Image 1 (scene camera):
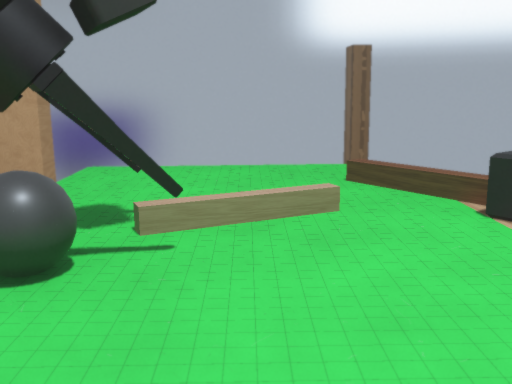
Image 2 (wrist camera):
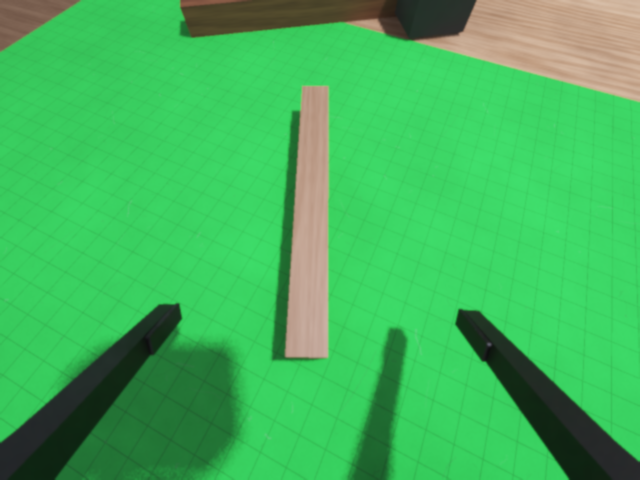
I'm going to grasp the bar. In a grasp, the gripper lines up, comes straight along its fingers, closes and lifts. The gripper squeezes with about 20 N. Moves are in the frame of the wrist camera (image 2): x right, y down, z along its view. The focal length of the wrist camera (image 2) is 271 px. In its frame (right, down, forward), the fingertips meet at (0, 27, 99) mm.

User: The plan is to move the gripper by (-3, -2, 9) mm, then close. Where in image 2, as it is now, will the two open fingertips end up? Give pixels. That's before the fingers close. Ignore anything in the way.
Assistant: (186, 299) and (437, 304)

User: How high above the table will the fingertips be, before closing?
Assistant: 29 mm

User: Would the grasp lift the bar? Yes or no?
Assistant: No

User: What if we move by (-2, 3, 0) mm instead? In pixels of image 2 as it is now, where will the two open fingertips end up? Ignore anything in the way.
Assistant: (176, 319) and (450, 324)
